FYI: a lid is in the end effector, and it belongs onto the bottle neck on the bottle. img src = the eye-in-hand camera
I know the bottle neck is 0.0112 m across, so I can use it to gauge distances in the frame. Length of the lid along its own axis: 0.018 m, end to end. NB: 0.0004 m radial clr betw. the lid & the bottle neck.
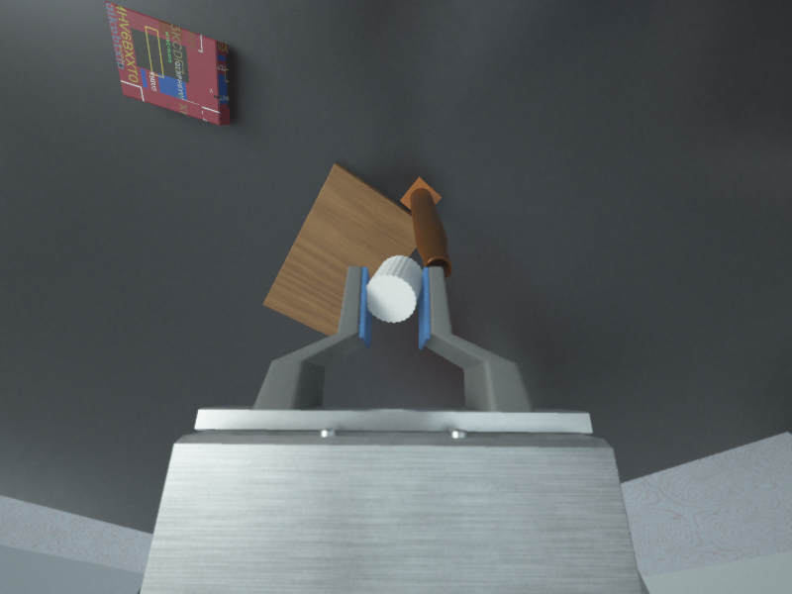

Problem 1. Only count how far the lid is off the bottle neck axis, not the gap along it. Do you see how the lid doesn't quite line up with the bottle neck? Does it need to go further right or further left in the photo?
It needs to go further right.
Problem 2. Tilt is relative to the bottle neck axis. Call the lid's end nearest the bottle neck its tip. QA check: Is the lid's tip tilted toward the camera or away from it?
The tip is tilted 9° away from the camera.
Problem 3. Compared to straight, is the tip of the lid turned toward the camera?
No
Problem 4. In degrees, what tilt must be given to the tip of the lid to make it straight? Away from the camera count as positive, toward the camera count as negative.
-9°
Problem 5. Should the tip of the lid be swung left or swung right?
It should be swung left.
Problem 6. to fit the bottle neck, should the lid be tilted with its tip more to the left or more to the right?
left
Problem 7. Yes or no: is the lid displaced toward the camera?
Yes
